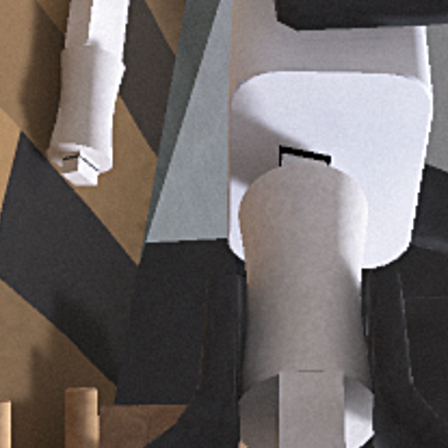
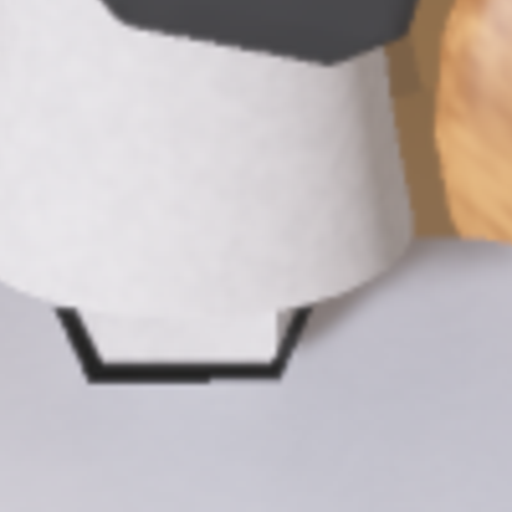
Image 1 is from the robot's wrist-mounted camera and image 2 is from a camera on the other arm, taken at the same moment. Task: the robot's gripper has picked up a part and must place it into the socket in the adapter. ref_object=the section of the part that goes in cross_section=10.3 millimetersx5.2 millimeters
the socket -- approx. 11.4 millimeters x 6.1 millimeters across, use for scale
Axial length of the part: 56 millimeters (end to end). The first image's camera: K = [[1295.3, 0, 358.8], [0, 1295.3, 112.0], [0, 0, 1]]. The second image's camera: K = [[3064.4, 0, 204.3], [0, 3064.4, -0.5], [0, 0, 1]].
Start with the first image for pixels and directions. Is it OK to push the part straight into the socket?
Yes. It's lined up and straight, so push it straight in.
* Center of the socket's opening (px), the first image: (303, 177)
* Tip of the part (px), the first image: (302, 180)
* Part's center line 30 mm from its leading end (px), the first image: (306, 406)
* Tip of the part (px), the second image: (187, 328)
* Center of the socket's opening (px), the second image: (184, 343)
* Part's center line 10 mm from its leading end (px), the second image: (186, 123)
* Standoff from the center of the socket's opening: 1 mm
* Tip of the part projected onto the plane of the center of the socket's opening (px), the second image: (187, 341)
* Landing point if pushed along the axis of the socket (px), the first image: (302, 176)
